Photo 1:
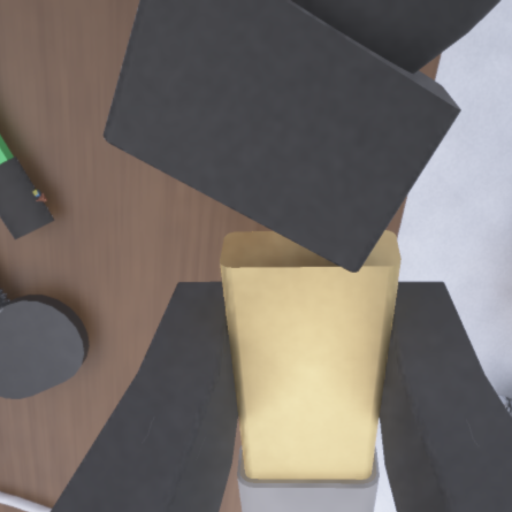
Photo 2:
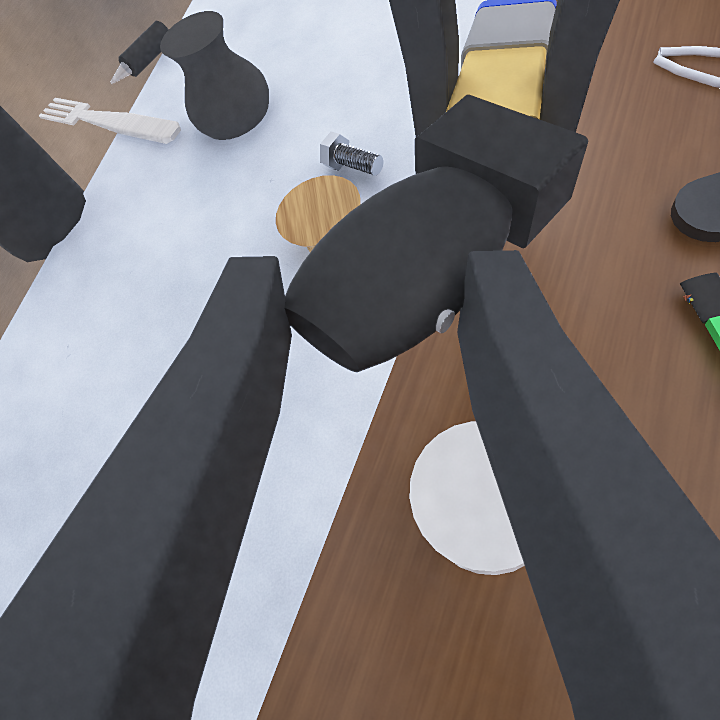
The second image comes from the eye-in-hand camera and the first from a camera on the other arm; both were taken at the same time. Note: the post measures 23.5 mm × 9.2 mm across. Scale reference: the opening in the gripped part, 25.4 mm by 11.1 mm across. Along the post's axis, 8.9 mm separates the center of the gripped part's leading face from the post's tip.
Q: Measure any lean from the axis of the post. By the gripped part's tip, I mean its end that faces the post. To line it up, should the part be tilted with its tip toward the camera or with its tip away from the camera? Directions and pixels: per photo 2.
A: Tilt it 10° with its tip away from the camera.

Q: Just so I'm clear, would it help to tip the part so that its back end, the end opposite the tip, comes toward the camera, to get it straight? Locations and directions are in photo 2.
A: Yes

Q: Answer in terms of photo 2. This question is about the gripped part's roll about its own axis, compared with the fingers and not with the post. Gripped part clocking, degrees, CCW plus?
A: +7°

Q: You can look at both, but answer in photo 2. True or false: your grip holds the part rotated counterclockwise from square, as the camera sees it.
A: True

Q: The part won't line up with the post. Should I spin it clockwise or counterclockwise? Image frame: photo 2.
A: Spin it 6° counterclockwise.

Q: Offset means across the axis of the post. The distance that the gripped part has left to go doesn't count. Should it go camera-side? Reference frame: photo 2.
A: No.

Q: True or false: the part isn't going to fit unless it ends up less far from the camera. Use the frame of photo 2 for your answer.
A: False
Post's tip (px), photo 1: (309, 248)
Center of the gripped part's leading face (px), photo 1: (246, 188)
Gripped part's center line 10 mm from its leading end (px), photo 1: (283, 106)
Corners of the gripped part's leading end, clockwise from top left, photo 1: (98, 139), (145, 108), (357, 226), (357, 277)
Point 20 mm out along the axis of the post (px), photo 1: (311, 80)
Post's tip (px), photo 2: (488, 135)
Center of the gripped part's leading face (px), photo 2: (518, 146)
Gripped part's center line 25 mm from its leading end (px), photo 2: (454, 208)
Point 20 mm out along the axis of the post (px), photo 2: (478, 177)
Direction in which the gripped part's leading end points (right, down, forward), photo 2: [0.66, -0.68, 0.32]
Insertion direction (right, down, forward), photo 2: [0.27, -0.75, 0.60]
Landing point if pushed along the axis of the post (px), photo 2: (521, 128)
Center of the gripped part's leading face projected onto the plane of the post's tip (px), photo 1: (251, 254)

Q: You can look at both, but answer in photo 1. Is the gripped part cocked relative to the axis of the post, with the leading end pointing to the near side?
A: Yes

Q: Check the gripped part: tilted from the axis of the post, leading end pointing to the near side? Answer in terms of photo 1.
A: Yes

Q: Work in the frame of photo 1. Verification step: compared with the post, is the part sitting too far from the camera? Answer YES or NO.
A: NO
